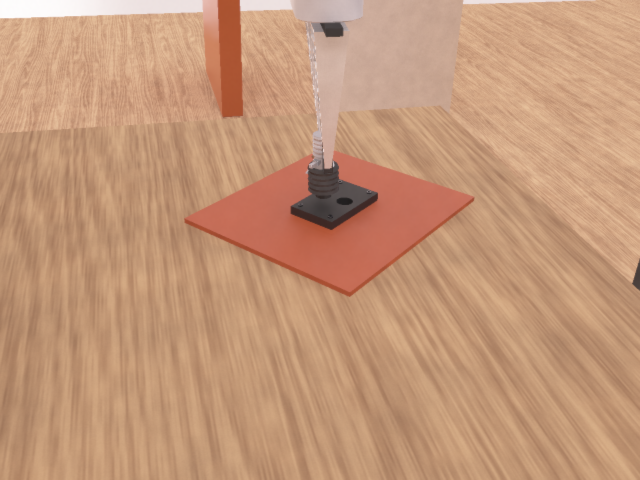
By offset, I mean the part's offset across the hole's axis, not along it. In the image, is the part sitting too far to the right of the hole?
No
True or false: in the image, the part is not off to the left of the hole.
False
